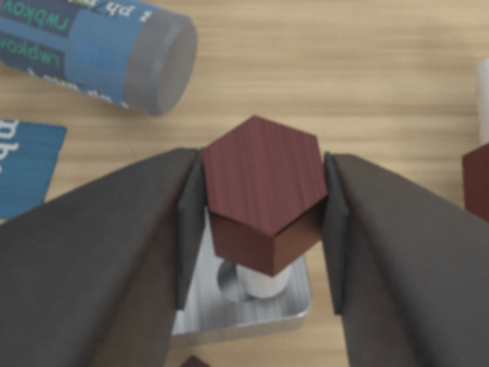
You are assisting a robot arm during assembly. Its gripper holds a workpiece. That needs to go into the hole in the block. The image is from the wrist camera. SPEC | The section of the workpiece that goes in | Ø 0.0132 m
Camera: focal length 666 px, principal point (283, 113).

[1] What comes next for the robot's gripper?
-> Shift the workpiece 5.4 mm left. Then guide it straight in.
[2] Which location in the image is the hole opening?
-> (242, 276)
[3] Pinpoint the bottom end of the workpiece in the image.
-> (263, 272)
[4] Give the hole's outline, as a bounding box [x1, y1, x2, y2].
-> [216, 252, 268, 302]
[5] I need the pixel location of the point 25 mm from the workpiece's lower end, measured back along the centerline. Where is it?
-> (263, 234)
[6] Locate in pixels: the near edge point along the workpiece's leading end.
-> (263, 297)
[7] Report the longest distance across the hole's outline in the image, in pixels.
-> 52
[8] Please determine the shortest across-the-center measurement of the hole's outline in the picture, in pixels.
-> 50
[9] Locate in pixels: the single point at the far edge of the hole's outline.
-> (242, 252)
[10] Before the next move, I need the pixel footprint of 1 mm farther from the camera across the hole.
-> 3.8
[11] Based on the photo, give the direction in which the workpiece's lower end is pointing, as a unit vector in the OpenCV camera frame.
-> [-0.03, 0.53, 0.85]
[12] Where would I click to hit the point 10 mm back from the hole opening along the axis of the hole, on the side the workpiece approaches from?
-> (242, 263)
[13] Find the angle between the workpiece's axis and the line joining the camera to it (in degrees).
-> 18.8
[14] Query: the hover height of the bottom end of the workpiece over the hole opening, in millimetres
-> 3.8
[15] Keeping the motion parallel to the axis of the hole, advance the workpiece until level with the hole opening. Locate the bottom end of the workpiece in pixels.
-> (263, 276)
